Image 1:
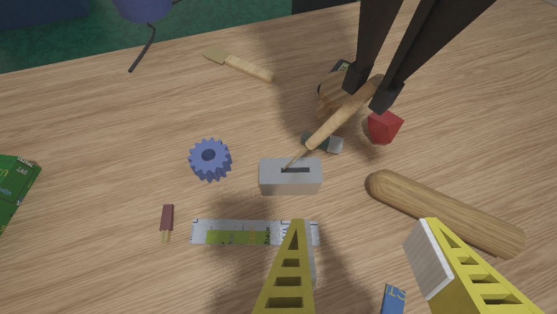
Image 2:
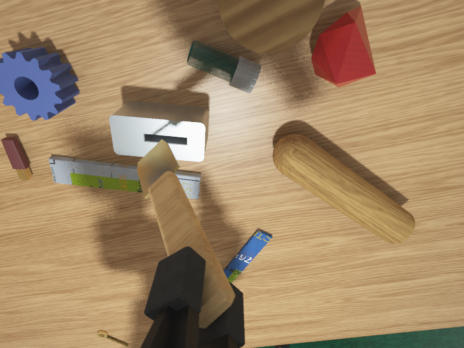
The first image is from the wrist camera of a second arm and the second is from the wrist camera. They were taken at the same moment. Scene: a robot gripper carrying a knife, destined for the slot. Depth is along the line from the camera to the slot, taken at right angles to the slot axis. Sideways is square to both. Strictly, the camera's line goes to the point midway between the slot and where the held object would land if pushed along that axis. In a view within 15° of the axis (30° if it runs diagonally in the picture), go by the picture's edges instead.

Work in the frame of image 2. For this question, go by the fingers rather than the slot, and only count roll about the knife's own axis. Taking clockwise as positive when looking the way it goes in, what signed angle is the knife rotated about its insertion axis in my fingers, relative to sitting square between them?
-4°
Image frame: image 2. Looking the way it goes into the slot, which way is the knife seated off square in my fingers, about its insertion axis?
Counterclockwise
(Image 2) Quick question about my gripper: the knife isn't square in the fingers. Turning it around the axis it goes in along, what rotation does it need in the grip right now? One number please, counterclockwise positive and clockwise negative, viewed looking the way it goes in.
-4°
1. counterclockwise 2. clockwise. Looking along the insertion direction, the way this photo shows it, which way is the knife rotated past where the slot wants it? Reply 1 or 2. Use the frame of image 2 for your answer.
1
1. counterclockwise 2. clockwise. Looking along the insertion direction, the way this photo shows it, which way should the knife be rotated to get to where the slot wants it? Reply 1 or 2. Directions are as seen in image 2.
2
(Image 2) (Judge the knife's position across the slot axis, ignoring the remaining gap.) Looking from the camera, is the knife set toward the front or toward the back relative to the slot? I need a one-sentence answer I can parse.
It is set toward the back.
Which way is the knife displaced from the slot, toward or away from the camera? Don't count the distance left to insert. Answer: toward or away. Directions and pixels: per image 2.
away
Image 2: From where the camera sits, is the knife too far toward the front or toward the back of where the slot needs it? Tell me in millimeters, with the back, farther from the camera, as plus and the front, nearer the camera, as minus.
+3.9 mm
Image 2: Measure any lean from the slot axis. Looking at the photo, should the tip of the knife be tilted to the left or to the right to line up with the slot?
To the right.
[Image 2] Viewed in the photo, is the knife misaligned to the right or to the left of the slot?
Left
